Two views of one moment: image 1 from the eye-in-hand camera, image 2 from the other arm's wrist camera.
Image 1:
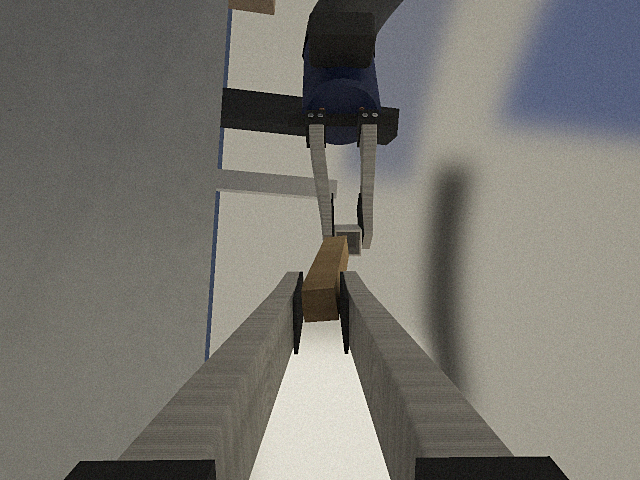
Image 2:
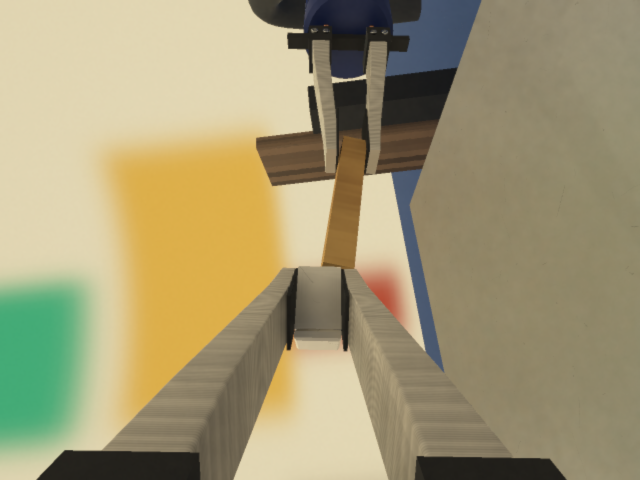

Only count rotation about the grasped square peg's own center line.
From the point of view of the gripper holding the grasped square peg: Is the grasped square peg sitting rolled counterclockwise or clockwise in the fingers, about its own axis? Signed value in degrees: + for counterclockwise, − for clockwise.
+8
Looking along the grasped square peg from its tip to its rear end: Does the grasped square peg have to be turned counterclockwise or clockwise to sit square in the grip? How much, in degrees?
8 degrees counterclockwise
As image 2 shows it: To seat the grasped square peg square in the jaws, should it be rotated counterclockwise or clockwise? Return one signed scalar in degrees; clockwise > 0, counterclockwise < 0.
-8
